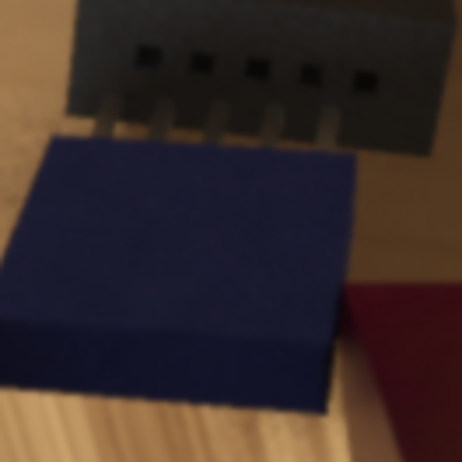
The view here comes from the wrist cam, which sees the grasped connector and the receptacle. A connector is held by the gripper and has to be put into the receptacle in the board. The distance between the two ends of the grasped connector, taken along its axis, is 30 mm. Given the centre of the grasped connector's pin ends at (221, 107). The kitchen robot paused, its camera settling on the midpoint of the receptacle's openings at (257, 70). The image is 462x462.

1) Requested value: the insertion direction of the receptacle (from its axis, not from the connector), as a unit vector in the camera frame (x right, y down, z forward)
[0.06, -0.49, 0.87]

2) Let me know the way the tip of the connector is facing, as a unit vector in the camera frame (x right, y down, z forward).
[0.16, -0.44, 0.89]

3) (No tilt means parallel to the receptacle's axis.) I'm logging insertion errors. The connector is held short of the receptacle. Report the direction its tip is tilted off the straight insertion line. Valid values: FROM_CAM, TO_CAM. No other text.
FROM_CAM

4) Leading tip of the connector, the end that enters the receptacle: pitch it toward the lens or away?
Toward the lens

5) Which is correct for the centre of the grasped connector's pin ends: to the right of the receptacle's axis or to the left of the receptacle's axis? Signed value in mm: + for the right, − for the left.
-2.3

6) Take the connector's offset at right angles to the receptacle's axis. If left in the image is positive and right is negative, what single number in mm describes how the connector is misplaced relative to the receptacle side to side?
+2.3 mm

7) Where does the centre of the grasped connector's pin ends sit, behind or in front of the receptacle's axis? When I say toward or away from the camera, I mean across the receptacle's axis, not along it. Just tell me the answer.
Behind

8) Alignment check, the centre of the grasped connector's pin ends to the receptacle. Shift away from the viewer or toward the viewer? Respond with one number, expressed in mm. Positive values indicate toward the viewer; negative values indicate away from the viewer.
2.2

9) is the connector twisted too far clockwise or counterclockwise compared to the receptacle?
counterclockwise

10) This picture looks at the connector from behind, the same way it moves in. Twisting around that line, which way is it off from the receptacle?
Counterclockwise.

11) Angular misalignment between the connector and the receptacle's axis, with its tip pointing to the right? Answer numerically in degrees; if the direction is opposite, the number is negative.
6
